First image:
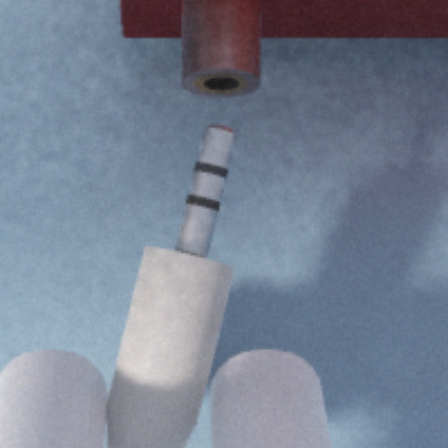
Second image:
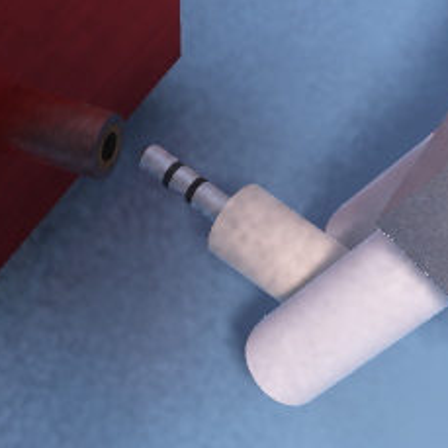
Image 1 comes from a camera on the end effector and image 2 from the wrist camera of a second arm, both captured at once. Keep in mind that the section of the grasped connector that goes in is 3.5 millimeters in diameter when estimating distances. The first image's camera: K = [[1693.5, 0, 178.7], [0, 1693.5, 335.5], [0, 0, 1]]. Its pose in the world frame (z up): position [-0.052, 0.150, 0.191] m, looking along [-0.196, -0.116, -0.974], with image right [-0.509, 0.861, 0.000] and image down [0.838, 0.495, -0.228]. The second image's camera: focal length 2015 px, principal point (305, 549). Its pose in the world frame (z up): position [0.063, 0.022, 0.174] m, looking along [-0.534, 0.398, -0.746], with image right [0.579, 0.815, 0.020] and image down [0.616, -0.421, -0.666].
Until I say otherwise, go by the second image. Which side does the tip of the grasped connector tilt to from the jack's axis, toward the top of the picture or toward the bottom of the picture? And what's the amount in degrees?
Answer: up, 18 degrees
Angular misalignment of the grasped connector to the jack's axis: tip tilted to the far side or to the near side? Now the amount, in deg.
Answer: far side, 3 degrees
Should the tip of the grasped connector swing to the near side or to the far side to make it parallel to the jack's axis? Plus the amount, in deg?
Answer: near side, 3 degrees
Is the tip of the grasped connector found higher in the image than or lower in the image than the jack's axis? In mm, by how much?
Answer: 0 mm
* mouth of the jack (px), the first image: (221, 83)
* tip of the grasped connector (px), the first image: (221, 127)
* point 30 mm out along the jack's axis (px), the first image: (223, 363)
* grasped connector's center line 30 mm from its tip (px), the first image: (153, 408)
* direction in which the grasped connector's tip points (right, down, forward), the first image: [0.24, -0.97, 0.03]
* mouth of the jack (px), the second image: (108, 147)
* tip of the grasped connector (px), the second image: (145, 154)
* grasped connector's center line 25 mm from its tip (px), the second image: (305, 270)
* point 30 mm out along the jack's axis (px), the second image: (336, 214)
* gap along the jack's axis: 5 mm
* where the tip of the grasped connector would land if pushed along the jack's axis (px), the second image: (108, 143)
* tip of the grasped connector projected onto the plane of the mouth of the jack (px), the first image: (221, 81)
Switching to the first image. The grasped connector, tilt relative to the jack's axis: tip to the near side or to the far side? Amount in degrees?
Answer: near side, 11 degrees
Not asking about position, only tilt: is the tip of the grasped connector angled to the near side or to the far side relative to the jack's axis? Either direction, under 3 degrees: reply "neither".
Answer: near side
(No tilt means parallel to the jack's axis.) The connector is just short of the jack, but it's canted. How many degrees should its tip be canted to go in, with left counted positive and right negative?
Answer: +14°
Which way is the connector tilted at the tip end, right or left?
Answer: Right
